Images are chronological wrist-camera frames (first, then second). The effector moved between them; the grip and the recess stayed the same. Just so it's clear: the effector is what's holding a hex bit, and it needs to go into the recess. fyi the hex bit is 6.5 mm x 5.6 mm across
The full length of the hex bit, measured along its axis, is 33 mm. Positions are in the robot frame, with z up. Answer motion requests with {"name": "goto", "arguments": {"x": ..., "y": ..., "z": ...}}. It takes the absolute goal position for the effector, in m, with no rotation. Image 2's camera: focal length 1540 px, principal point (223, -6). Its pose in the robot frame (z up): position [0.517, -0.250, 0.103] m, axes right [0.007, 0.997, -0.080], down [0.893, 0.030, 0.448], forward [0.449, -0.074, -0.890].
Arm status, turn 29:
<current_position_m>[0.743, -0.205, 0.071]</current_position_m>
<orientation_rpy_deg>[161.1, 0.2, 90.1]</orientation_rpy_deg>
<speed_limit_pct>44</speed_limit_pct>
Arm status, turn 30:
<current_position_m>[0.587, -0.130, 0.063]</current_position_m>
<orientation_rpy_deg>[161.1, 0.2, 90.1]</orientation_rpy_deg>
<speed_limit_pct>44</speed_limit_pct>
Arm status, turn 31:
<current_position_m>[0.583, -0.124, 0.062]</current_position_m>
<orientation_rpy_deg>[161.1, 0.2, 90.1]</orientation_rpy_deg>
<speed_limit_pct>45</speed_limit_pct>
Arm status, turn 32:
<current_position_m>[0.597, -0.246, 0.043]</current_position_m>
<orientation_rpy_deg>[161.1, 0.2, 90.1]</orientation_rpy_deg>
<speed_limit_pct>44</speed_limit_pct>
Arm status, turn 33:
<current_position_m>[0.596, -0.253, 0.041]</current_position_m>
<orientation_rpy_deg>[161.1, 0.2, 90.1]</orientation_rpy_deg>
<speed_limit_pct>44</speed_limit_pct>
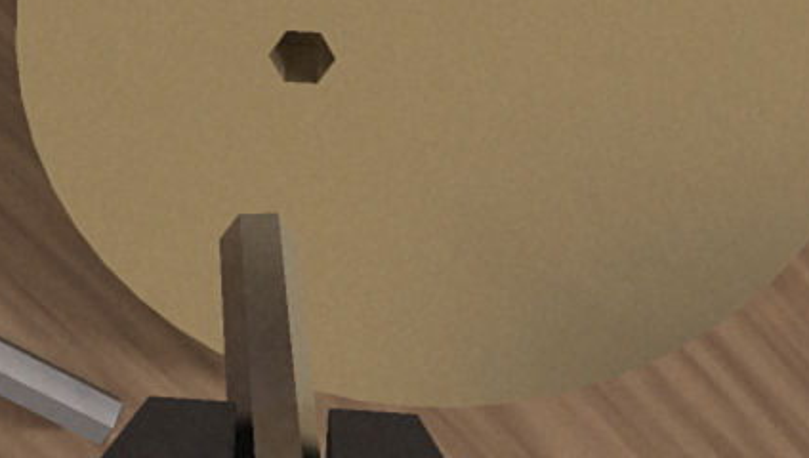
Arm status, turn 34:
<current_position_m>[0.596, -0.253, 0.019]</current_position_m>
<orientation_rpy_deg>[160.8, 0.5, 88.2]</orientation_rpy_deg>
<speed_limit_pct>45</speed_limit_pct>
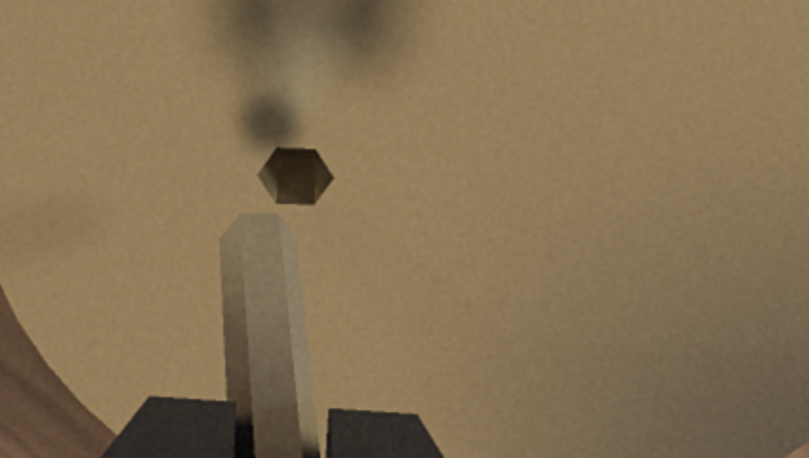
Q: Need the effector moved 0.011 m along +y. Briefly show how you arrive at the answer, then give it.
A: Now at [0.596, -0.253, 0.019]
Move by [0.000, 0.011, 0.000]
x: 0.596 + 0.000 = 0.596
y: -0.253 + 0.011 = -0.242
z: 0.019 + 0.000 = 0.019
Answer: {"name": "goto", "arguments": {"x": 0.596, "y": -0.242, "z": 0.019}}
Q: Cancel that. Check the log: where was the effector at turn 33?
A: [0.596, -0.253, 0.041]
